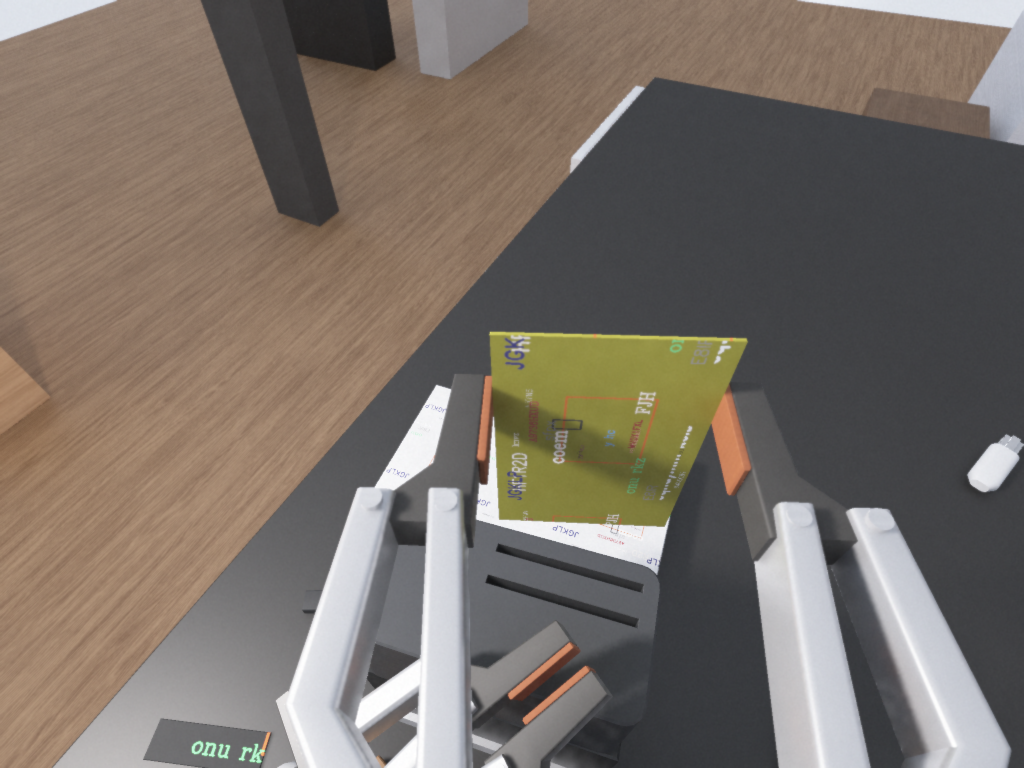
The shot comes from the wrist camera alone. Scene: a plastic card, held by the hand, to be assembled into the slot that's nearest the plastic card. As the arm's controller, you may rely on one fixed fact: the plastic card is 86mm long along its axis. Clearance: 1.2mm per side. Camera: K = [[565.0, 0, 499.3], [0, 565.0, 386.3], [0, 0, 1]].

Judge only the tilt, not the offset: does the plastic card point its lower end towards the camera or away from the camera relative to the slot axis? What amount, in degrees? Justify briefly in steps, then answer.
If it were straight, the plastic card would be seen about 27° from end-on
It's seen about 27° from end-on
Its upper end leans 27 - 27 = 0°
Final answer: 0°
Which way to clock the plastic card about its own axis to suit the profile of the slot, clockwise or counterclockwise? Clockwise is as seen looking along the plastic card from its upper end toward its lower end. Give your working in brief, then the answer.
Across its lower end, its midline runs from [503, 519] to [660, 525]
Matched to the slot, that would run from [506, 502] to [660, 543]
So it's rolled about 14° counterclockwise
Final answer: Clockwise
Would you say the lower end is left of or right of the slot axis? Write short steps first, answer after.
Lower end at [581, 522], slot at [568, 567]
Gap along the axis ≈ 36.9 mm
Pushed straight in, it lands at [572, 567]
Its miss has a component of 3.9 px right
Scale that way ≈ 2.69 px/mm
Offset = 3.9 / 2.69 = 1.4 mm
Final answer: Right
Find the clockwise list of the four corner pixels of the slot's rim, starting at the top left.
[498, 543], [644, 584], [642, 592], [496, 550]
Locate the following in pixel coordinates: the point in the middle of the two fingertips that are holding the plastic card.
[603, 393]
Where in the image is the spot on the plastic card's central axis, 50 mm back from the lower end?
[598, 434]
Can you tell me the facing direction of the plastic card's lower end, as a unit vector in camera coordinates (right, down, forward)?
[0.02, 0.64, 0.77]
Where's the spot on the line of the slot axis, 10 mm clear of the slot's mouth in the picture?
[570, 556]
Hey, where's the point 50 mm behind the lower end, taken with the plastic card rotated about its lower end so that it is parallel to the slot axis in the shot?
[598, 434]
